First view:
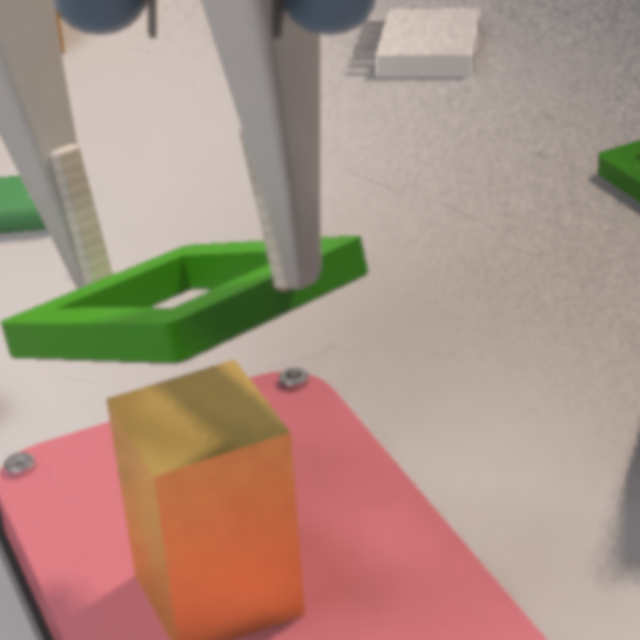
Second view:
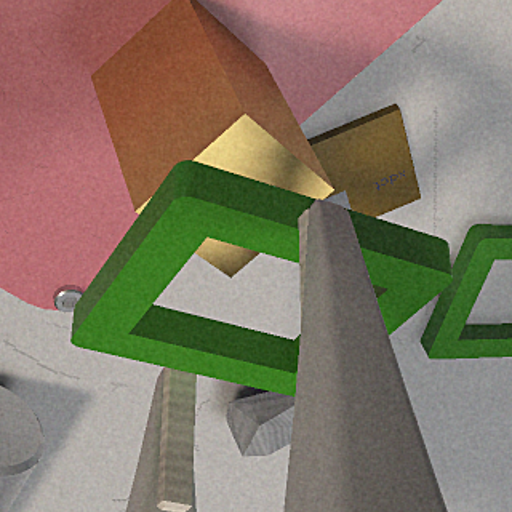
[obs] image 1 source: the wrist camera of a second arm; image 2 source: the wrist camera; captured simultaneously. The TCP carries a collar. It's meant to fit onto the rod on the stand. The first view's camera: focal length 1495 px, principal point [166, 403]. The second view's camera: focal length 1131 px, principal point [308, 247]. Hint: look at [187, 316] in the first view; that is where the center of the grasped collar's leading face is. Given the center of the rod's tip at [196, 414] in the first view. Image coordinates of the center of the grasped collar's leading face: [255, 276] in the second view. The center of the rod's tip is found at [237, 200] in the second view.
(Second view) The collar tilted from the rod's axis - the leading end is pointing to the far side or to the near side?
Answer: near side
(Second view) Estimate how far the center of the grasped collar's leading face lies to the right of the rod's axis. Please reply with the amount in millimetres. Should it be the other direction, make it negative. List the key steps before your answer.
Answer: Leading end at [255, 276], rod at [237, 200]
Gap along the axis ≈ 15.0 mm
Pushed straight on, it lands at [224, 204]
Its miss has a component of 13.4 px left
Scale that way ≈ 7.42 px/mm
Offset = 13.4 / 7.42 = 1.8 mm
Final answer: -1.8
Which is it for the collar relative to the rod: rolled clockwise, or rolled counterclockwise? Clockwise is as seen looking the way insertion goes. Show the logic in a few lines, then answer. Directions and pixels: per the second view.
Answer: Across its leading end, its midline runs from [120, 239] to [376, 309]
Matched to the rod, that would run from [158, 209] to [336, 332]
So it's rolled about 25° counterclockwise
Final answer: counterclockwise
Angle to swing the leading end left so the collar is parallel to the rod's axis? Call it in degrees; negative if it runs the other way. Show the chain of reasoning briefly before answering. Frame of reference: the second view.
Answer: Leading end at [255, 276]
10 mm back along its center line: [254, 346]
If it were straight, that would be at [278, 330]
The difference has a component of 27.7 px left
At about 8.37 px/mm, that's 27.7 / 8.37 = 3.3 mm
Its back end leans asin(3.3 / 10) = 19° that way, so its leading end points right
Final answer: +19
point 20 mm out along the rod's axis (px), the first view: [181, 291]
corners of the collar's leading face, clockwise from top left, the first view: [5, 359], [193, 278], [375, 272], [179, 365]
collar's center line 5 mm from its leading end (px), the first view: [178, 280]
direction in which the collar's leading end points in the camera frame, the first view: [0.24, 0.93, 0.26]
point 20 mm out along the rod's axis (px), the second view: [280, 298]
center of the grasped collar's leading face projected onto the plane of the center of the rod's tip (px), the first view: [198, 407]
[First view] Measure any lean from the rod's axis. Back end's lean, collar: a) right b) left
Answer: b
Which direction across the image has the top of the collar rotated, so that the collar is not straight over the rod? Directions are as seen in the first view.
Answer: Left
